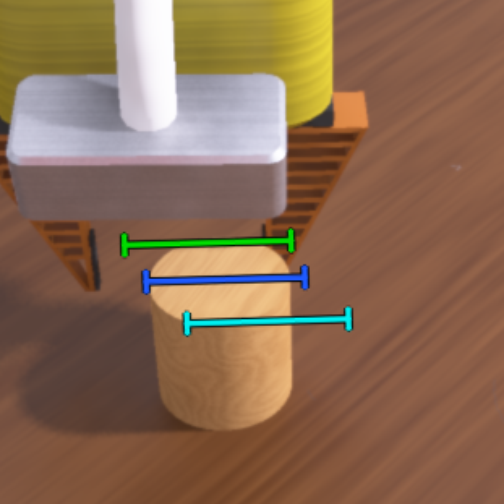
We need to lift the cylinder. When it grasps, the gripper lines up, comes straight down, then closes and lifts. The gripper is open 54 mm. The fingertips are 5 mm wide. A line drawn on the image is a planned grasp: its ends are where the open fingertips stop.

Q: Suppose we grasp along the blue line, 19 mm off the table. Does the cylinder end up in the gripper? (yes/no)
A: no
